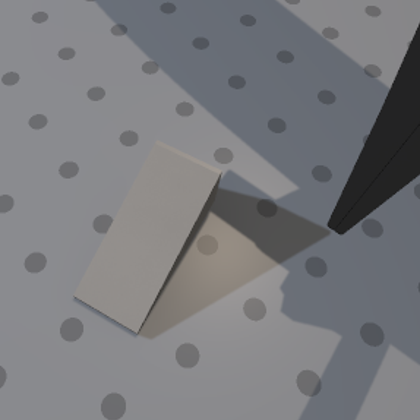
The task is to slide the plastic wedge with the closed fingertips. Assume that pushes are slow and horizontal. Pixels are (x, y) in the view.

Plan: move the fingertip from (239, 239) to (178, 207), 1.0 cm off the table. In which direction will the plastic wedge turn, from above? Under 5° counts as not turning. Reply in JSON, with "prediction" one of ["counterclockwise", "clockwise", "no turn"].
{"prediction": "counterclockwise"}
